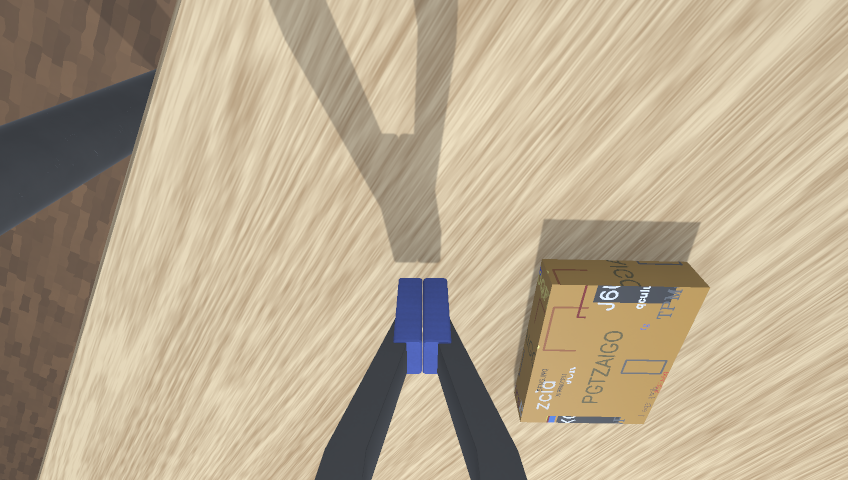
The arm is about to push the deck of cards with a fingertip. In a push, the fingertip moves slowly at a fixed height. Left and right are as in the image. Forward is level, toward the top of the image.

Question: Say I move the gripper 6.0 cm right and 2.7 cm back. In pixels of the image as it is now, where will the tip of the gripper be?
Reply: (566, 343)

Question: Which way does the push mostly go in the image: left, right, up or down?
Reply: right

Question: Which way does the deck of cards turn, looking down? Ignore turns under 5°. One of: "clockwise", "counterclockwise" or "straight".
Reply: straight
